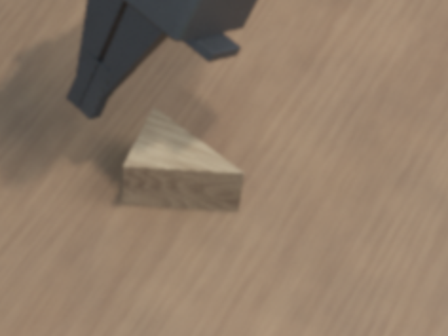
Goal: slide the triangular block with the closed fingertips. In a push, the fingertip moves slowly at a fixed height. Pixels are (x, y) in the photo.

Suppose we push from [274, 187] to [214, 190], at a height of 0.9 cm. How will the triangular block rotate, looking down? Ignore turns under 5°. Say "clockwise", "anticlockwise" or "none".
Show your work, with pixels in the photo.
In the photo, it goes mostly left.
The center of mass is at [172, 168]. Projected to the push's height, it's at [171, 177].
The push's line passes below the center of mass.
Pushing left, below the center of mass, turns it clockwise.
Answer: clockwise
